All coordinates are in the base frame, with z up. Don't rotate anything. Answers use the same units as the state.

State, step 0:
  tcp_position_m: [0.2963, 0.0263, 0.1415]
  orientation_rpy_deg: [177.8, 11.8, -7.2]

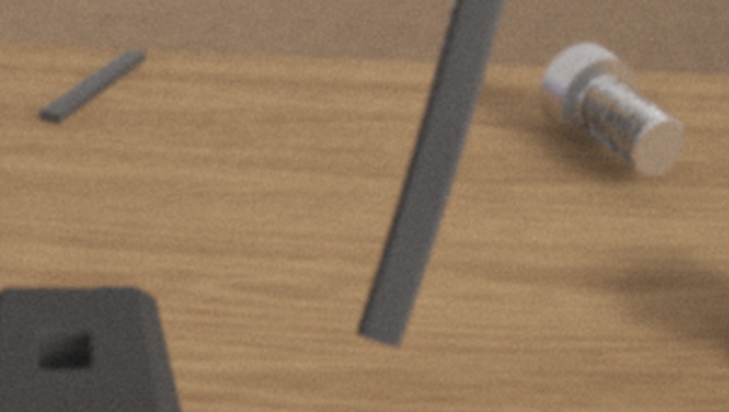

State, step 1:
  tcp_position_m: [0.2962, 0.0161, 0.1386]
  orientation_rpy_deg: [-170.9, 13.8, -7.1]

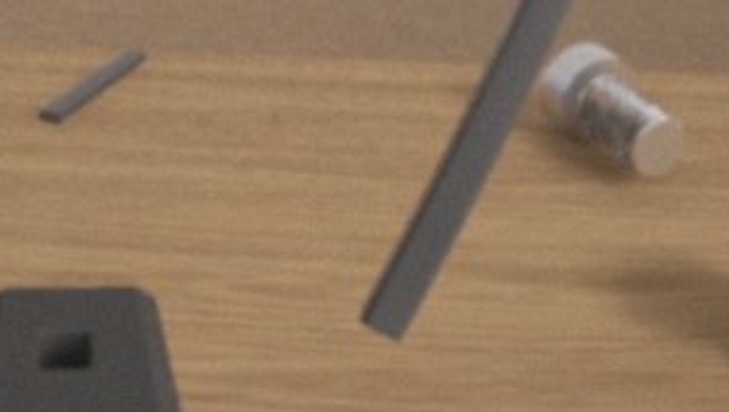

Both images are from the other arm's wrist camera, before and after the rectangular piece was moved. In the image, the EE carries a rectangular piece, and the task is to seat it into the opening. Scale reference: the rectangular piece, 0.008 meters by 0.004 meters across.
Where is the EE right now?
[0.2962, 0.0161, 0.1386]
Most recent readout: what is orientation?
[-170.9, 13.8, -7.1]
